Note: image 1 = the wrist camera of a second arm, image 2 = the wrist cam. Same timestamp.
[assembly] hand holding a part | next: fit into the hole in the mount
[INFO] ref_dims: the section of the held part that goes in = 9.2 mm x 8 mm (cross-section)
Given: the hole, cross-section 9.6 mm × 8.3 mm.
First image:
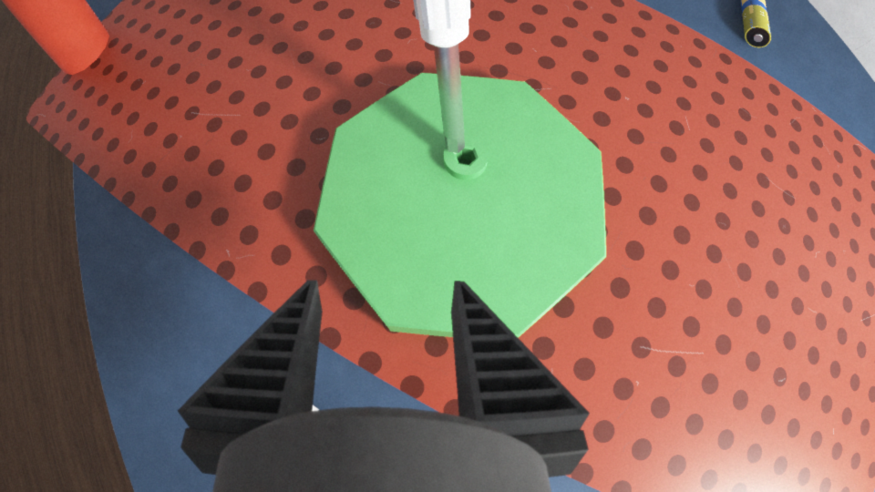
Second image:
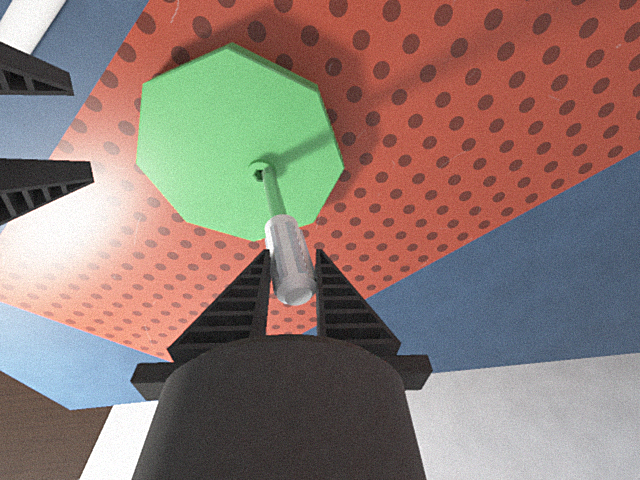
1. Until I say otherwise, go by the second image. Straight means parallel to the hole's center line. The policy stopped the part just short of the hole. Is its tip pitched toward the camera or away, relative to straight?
Its tip is pitched away from the camera.
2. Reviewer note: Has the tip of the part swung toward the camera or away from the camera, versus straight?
The tip has swung 4° away from the camera.
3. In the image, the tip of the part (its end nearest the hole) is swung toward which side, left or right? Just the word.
left
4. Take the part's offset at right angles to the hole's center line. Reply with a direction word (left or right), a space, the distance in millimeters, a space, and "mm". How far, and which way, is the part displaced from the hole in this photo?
right 4 mm
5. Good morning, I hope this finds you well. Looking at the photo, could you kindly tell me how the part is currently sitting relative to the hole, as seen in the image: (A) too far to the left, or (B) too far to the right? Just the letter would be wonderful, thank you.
B
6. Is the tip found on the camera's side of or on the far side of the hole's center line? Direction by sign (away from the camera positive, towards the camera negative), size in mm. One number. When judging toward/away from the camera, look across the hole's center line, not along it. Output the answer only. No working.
-5
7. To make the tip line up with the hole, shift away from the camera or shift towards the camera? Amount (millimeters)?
away, 5 mm
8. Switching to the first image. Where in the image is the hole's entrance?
(465, 155)
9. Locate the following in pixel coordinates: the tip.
(455, 147)
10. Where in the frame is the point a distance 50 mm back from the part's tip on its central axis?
(447, 60)
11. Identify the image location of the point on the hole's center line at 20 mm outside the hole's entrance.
(468, 131)
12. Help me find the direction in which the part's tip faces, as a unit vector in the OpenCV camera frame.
[0.09, 0.50, 0.86]
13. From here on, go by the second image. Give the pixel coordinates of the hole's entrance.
(261, 175)
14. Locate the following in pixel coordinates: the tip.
(268, 172)
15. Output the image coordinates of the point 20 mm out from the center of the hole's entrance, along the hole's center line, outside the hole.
(257, 191)
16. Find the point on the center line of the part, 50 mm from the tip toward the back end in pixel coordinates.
(278, 213)
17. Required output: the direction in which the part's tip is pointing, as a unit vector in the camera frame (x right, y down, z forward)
[-0.26, -0.60, 0.75]
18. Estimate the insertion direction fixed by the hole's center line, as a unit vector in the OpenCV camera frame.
[-0.06, -0.63, 0.77]
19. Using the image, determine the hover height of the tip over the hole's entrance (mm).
1 mm
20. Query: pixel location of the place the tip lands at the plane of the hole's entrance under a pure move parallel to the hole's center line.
(268, 171)
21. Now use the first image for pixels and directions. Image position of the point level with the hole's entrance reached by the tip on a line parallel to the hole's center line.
(455, 148)
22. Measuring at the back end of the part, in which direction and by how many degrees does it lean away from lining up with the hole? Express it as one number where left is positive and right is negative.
+6°
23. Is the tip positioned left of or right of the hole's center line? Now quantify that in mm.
left, 5 mm
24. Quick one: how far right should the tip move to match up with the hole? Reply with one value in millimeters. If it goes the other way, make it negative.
5
